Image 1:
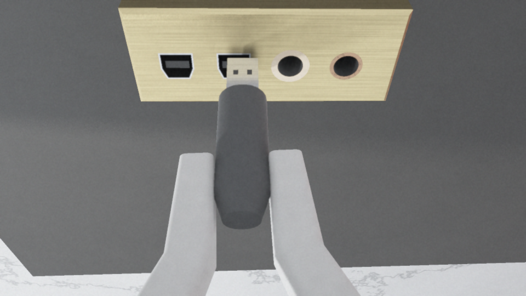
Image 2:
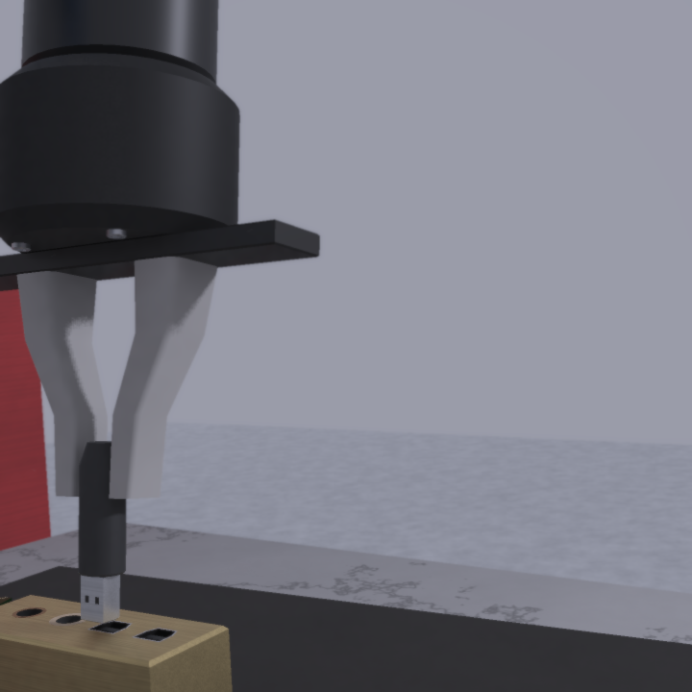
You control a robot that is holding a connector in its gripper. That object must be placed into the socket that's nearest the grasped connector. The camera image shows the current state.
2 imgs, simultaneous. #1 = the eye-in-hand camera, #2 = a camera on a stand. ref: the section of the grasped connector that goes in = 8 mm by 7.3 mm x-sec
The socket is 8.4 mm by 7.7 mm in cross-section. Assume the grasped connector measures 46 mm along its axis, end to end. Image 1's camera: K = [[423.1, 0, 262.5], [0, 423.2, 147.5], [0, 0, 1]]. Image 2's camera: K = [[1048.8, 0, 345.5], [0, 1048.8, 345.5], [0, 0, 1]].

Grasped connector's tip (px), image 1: [243, 68]
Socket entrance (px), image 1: [234, 66]
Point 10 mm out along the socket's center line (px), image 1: [233, 89]
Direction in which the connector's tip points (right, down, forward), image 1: [-0.02, -0.79, 0.62]
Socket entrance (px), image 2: [111, 626]
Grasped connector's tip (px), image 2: [102, 619]
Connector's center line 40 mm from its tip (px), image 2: [102, 465]
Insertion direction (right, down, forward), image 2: [0.05, 1.00, 0.05]
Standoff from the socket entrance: 2.0 mm
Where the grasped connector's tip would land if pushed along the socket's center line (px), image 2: [102, 626]
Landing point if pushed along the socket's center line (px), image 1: [243, 63]
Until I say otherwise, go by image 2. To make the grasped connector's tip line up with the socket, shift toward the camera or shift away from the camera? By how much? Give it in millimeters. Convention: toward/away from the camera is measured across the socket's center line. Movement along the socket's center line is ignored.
Toward, 1.2 mm
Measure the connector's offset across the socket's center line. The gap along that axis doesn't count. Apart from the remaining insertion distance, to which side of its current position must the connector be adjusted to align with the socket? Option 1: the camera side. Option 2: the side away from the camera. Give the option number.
1
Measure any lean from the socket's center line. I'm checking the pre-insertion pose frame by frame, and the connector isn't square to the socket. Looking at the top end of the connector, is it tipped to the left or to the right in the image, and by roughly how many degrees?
To the right, about 4°
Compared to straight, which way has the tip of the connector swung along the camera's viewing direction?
Toward the camera
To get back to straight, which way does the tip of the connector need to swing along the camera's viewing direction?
Away from the camera
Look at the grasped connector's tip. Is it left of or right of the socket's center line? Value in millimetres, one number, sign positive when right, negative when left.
-2.4
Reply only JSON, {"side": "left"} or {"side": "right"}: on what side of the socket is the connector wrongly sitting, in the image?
{"side": "left"}
